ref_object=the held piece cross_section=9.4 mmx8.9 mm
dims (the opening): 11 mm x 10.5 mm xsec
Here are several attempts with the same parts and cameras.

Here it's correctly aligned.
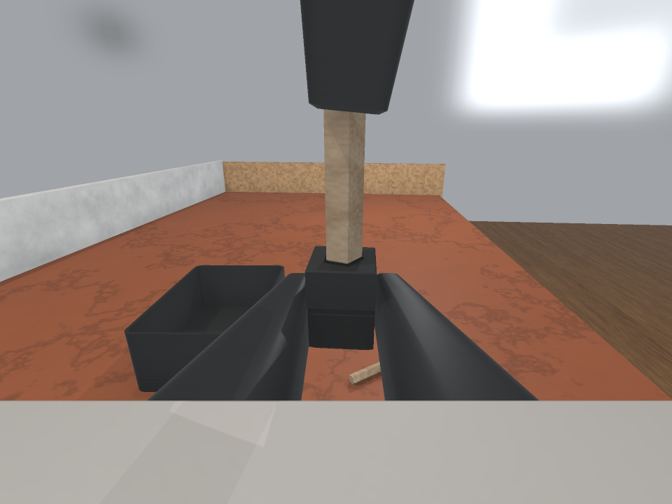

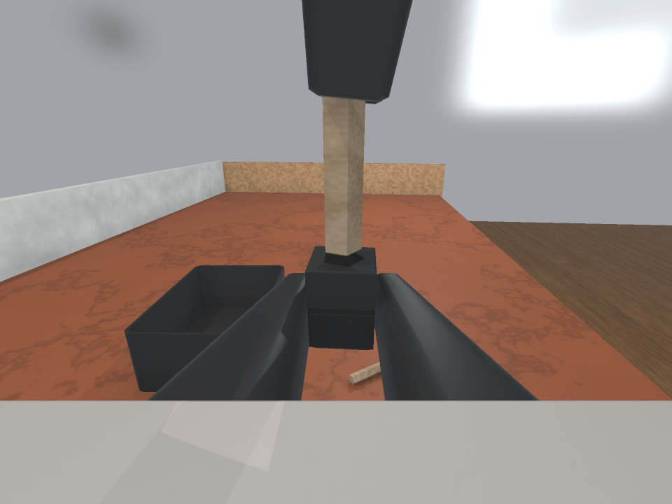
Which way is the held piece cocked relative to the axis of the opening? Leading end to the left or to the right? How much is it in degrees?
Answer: 0 degrees

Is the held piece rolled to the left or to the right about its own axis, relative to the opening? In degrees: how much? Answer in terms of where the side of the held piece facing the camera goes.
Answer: 0 degrees

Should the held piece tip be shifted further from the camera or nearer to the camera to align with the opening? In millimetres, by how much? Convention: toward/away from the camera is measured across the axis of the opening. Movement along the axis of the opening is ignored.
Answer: 0.5 mm further
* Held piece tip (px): (342, 249)
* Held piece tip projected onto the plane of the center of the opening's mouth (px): (342, 258)

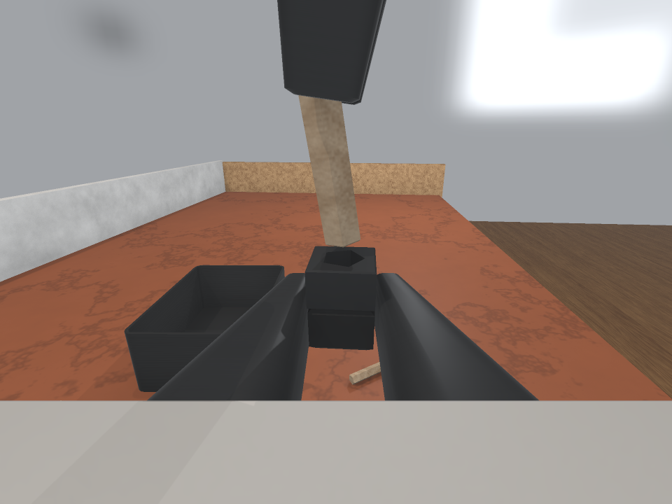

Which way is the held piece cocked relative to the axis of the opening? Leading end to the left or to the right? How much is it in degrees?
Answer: 9 degrees right

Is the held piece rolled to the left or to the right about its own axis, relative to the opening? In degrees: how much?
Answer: 14 degrees left

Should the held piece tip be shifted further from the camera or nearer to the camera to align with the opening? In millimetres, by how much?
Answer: 4.5 mm nearer
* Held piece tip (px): (343, 241)
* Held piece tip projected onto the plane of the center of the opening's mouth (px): (343, 251)

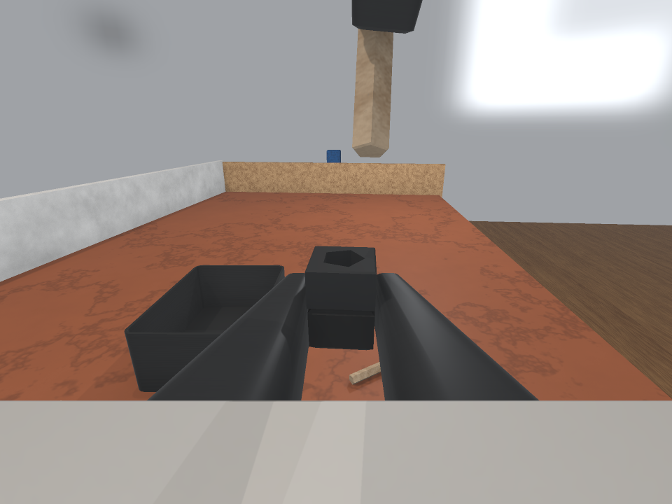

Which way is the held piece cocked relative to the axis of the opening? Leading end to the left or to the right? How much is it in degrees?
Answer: 2 degrees left

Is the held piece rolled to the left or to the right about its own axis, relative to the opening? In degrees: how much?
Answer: 18 degrees left

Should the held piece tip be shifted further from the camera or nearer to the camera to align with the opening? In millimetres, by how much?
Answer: 10.6 mm nearer
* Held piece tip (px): (370, 151)
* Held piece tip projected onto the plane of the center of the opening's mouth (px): (367, 243)

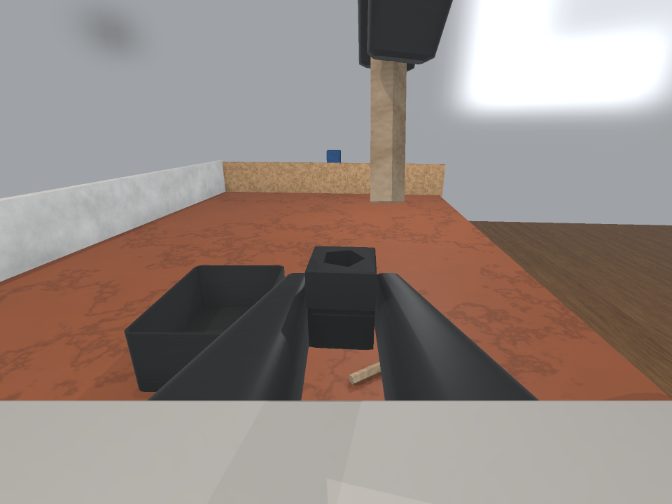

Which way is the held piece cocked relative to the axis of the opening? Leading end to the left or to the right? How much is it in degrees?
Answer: 2 degrees right

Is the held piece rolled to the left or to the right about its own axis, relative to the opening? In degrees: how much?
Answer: 4 degrees left

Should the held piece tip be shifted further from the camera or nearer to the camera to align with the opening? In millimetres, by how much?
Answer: 9.1 mm nearer
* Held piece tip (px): (385, 202)
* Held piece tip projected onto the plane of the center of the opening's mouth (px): (383, 246)

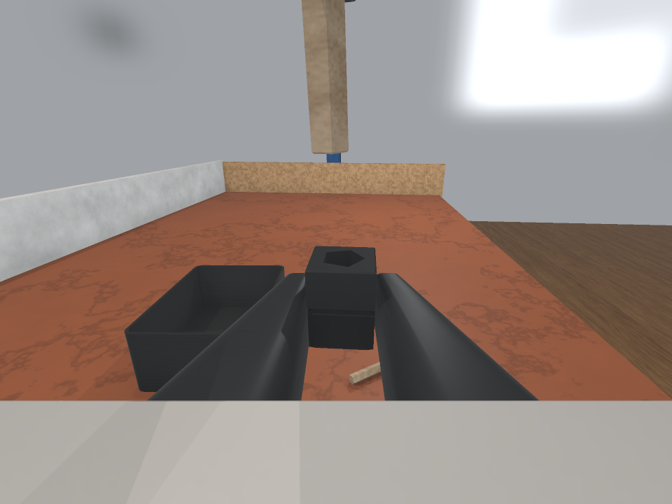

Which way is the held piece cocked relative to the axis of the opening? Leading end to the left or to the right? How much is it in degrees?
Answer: 2 degrees right

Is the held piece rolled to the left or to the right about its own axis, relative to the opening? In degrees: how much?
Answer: 4 degrees left

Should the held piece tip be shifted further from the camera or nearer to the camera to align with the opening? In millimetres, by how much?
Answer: 9.3 mm nearer
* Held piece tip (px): (329, 152)
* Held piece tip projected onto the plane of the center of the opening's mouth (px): (330, 244)

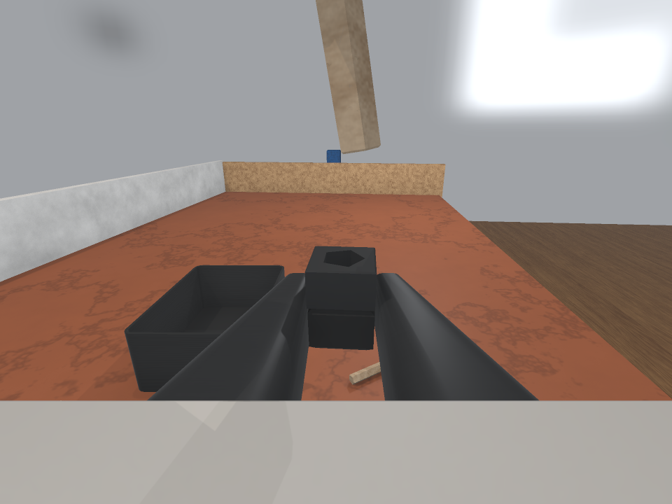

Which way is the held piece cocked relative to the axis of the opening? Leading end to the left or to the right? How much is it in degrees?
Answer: 10 degrees right

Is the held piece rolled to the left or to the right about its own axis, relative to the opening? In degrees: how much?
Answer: 1 degree left

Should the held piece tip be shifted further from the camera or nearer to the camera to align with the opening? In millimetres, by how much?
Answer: 0.2 mm nearer
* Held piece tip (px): (359, 150)
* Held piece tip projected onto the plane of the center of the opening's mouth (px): (357, 257)

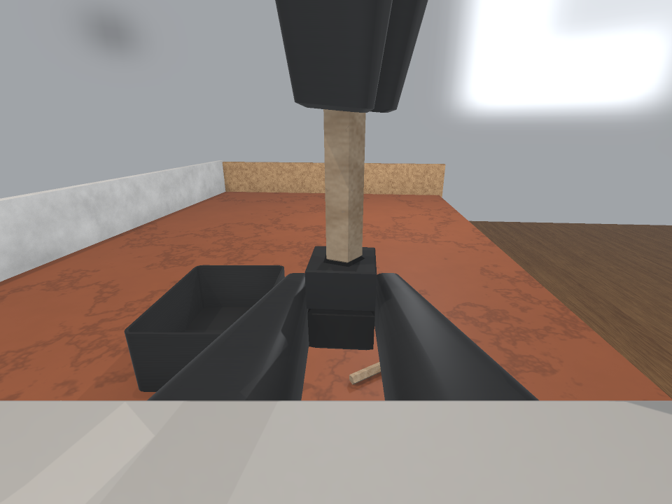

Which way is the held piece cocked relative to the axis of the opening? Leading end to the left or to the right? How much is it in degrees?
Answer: 0 degrees

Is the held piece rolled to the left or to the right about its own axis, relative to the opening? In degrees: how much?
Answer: 0 degrees

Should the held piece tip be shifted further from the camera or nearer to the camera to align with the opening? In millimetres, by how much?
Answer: 0.0 mm
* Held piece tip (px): (343, 256)
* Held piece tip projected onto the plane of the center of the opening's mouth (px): (343, 257)
